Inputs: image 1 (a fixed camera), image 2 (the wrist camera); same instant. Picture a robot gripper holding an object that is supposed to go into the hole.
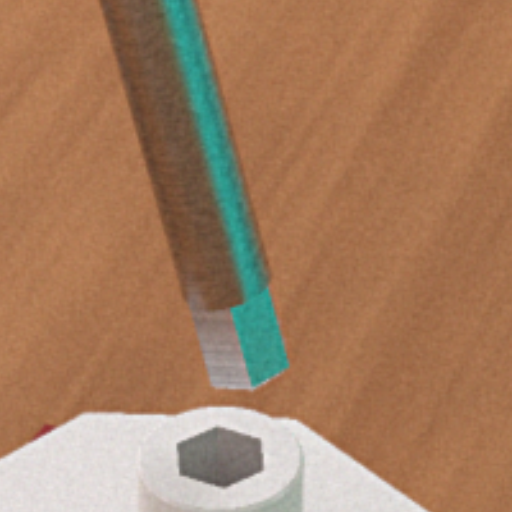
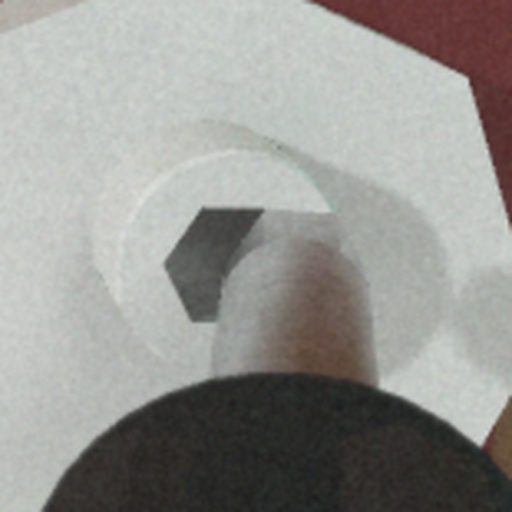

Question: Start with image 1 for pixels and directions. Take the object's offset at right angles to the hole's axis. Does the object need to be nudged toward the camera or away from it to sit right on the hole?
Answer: Toward it

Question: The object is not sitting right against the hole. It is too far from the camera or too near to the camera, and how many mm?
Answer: Too far from the camera, by 1.6 mm.

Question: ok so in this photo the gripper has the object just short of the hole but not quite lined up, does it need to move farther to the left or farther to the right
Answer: farther to the left

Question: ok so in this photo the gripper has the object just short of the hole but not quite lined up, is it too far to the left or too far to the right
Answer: too far to the right

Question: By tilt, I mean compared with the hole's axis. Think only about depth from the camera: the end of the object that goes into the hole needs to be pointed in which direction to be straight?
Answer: Away from the camera

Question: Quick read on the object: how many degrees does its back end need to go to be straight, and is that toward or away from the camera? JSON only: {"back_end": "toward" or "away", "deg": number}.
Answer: {"back_end": "toward", "deg": 6}

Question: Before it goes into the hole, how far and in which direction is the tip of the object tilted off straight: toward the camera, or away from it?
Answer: 6° toward the camera

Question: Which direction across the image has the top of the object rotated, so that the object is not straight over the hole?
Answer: Left

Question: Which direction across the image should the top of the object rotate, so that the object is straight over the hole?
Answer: Right

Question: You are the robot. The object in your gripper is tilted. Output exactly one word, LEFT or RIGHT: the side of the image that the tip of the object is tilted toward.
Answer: RIGHT
